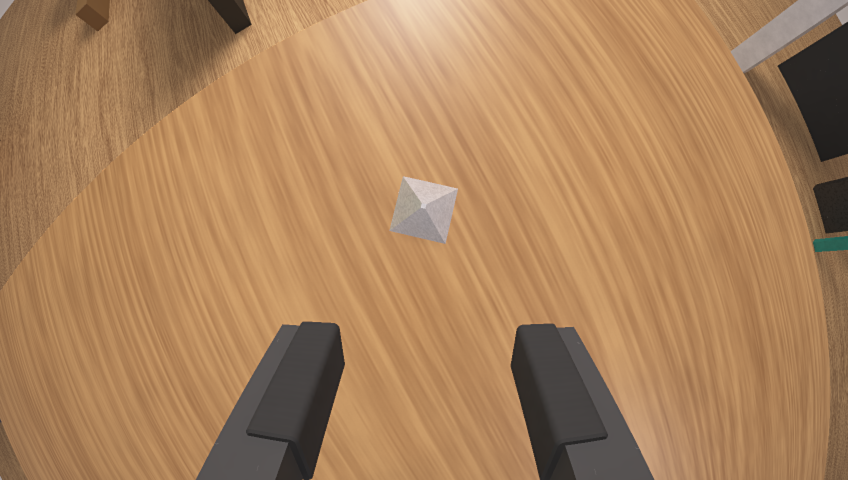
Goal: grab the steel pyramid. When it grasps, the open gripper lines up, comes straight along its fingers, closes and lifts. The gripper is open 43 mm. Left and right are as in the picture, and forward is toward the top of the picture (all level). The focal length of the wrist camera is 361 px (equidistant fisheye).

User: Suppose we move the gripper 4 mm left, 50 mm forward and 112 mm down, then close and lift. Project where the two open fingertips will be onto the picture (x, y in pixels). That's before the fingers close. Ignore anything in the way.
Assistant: (383, 213) and (460, 213)

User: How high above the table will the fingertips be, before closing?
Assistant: 8 mm

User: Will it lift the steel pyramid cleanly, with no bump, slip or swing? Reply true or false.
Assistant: false

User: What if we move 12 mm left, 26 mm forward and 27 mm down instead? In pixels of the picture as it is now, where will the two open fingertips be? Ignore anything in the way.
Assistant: (327, 247) and (458, 248)

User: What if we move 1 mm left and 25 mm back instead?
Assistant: (343, 434) and (504, 436)
